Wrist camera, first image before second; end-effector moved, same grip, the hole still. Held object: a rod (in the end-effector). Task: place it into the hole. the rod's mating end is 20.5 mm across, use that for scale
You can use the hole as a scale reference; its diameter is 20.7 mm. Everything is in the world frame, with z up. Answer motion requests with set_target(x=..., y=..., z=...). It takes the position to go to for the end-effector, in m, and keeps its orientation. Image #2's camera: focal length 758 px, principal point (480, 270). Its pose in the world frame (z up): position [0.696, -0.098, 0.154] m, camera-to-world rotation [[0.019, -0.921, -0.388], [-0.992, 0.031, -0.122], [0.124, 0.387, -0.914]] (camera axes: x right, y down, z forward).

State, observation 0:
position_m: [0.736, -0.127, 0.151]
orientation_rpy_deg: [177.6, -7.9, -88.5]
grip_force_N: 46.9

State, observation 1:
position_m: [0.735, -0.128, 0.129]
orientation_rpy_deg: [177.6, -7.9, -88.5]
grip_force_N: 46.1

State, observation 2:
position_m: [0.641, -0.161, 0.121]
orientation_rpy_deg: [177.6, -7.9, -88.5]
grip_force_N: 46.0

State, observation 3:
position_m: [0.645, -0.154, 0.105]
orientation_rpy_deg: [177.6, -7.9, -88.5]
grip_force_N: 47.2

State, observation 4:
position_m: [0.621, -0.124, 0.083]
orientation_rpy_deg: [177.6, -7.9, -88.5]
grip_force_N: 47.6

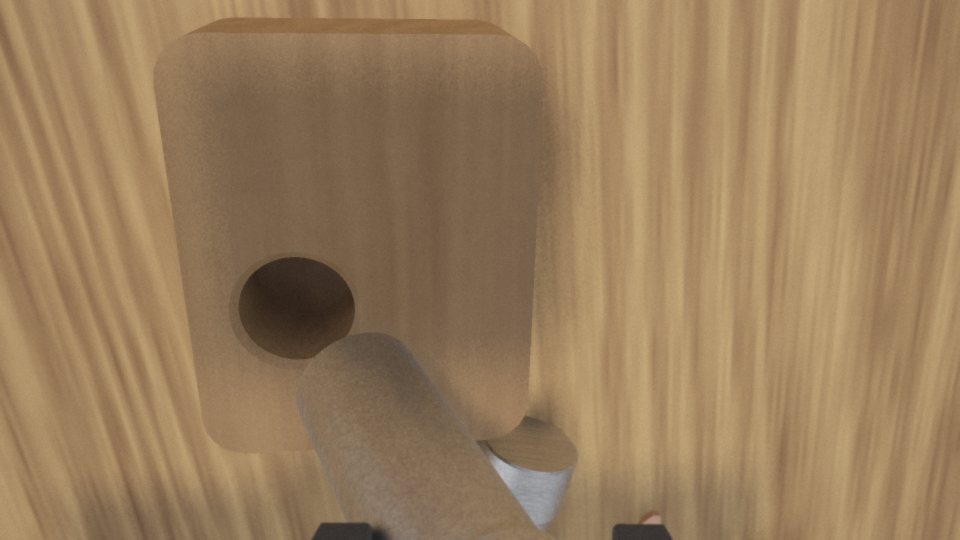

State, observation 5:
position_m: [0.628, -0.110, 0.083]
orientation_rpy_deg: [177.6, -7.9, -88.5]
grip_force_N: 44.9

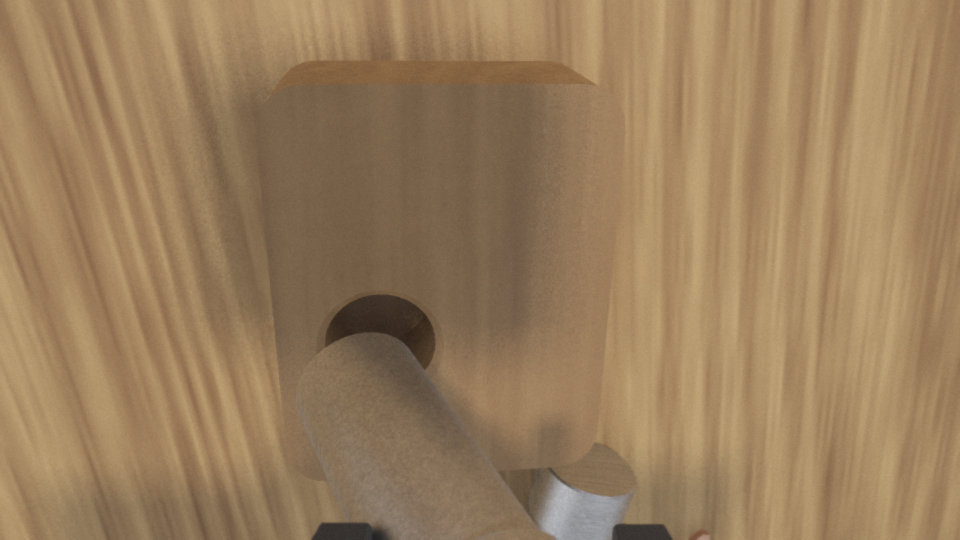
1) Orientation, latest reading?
[177.6, -7.9, -88.5]

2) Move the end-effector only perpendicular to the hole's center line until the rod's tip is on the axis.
set_target(x=0.625, y=-0.114, z=0.083)

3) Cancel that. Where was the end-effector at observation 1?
[0.735, -0.128, 0.129]

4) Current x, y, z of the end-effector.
[0.628, -0.110, 0.083]
